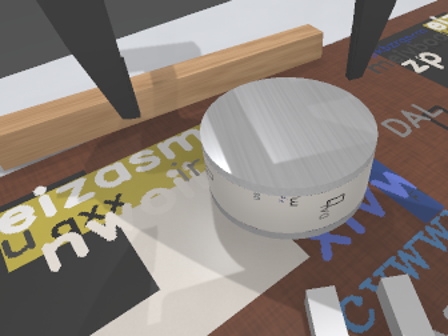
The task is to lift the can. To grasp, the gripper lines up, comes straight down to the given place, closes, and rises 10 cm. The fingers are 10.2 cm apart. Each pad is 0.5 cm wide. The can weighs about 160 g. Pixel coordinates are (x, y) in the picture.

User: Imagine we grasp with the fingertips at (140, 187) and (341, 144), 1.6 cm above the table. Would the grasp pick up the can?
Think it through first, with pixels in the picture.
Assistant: Way in: a finger hits the can at (347, 118).
Answer: No
